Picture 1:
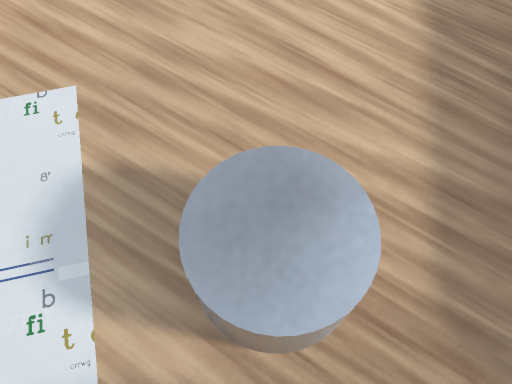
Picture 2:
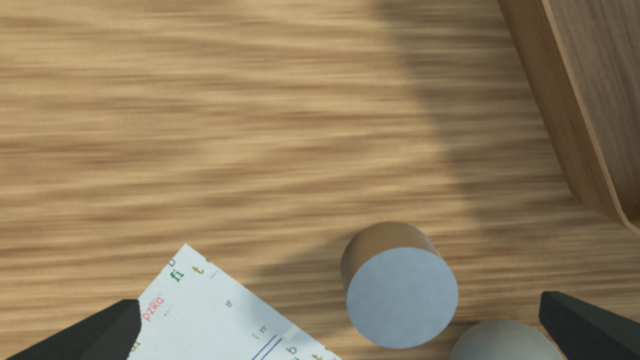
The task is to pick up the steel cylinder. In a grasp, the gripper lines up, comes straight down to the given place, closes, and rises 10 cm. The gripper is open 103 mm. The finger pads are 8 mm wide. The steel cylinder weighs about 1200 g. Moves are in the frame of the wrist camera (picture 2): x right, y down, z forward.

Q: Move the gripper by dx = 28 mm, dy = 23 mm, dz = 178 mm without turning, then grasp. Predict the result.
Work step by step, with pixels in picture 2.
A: Open fingertips: (294, 265) and (449, 263)
Their height above the table: 9 mm
Way in: clear.
The fingers overlap it by 34 mm from their tips.
Width at the pads: 66 mm
Once gripped, the pads press on it head-on.
Weight: about 1200 g
Center of mass: (395, 282), 7 mm horizontally from the middle of where it's gripped
The pads can hold that.
Answer: It's held firmly, and lifts cleanly.

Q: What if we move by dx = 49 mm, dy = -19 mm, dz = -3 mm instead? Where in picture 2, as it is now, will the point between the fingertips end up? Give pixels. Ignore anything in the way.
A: (540, 236)

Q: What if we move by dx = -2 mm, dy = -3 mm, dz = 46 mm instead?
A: (331, 262)

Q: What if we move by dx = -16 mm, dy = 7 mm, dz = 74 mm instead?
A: (295, 273)

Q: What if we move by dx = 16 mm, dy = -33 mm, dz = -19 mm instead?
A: (421, 179)
